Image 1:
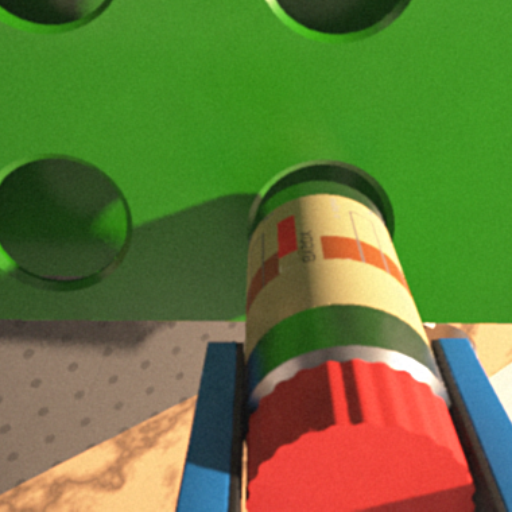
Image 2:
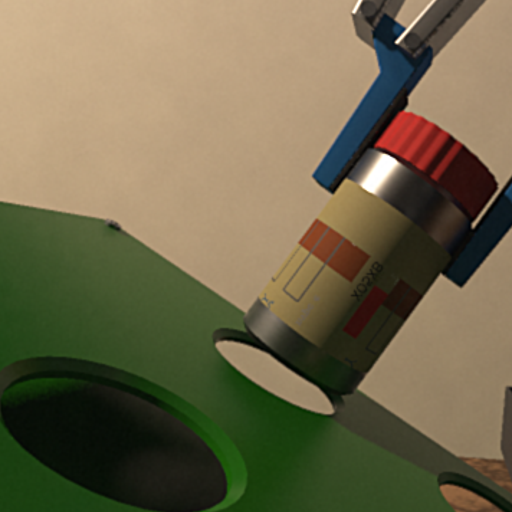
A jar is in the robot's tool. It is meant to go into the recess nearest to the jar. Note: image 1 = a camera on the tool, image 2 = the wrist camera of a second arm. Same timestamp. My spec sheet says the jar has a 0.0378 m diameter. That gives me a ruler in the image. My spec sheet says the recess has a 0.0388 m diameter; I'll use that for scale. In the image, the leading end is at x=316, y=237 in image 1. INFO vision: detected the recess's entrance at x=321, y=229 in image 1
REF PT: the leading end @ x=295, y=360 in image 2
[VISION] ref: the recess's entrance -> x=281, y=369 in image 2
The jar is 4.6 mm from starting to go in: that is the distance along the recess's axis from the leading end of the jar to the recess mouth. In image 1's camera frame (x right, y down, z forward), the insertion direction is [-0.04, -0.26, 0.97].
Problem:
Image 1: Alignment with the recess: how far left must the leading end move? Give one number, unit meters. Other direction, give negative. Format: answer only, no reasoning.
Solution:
-0.0019
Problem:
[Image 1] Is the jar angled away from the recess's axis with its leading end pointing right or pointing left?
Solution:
Right
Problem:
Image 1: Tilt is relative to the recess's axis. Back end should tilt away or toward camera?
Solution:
toward
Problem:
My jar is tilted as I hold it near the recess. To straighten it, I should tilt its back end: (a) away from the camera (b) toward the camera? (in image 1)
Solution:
b
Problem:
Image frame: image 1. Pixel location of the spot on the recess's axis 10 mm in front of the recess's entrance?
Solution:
x=326, y=246
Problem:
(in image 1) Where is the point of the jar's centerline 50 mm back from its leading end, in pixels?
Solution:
x=339, y=382
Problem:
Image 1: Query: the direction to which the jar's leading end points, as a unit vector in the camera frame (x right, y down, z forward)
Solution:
[0.01, -0.35, 0.94]
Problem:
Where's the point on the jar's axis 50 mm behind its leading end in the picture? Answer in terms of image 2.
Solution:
x=399, y=219
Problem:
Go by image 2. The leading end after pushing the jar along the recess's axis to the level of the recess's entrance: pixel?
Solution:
x=287, y=373
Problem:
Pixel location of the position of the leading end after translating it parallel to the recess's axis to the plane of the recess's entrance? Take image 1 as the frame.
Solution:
x=314, y=230
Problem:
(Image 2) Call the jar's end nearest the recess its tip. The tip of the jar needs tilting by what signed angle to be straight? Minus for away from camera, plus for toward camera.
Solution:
-5°
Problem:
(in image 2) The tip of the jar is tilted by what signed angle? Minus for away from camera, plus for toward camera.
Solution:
+5°
